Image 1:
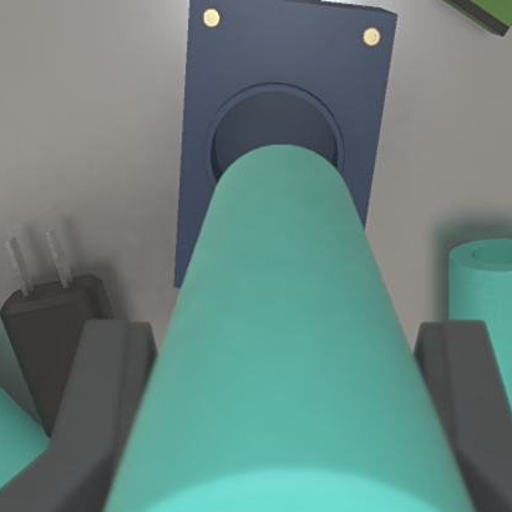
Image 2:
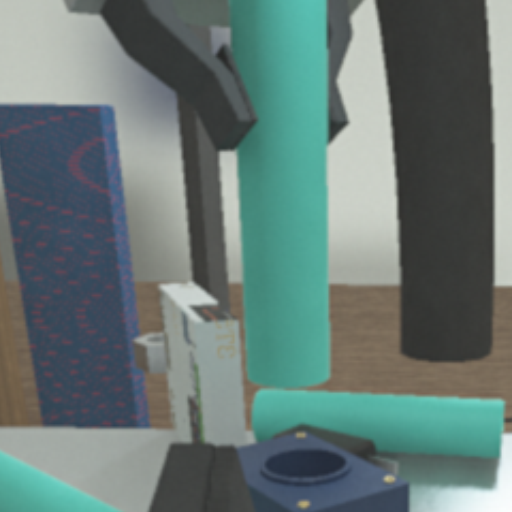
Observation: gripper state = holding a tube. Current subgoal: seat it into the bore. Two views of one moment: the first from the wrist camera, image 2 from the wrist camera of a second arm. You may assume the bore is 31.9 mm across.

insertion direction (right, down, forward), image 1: [0.00, -0.43, 0.90]
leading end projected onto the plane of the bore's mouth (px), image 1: (282, 181)
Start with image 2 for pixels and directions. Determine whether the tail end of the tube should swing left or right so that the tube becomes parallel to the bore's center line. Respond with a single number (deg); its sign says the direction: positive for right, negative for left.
-1
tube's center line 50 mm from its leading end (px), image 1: (283, 289)
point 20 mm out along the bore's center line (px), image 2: (303, 414)
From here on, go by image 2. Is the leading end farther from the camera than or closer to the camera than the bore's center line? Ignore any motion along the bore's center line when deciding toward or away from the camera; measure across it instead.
farther
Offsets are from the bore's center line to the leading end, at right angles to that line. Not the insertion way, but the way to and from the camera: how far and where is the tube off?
3.5 mm too far from the camera
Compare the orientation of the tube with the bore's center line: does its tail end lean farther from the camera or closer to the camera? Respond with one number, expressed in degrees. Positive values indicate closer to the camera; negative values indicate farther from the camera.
2
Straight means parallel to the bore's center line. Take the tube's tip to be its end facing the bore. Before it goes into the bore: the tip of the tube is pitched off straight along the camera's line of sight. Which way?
Away from the lens
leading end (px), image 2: (288, 375)
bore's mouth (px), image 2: (305, 462)
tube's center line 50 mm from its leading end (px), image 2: (284, 239)
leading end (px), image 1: (281, 217)
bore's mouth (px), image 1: (274, 157)
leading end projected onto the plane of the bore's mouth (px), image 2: (292, 460)
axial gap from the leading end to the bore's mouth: 34.3 mm
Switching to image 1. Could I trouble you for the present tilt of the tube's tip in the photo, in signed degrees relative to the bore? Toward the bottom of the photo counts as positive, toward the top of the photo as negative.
+2°
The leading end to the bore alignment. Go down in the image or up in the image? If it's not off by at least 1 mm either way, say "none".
up
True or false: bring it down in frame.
False
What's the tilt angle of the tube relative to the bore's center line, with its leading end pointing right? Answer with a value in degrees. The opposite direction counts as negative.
0
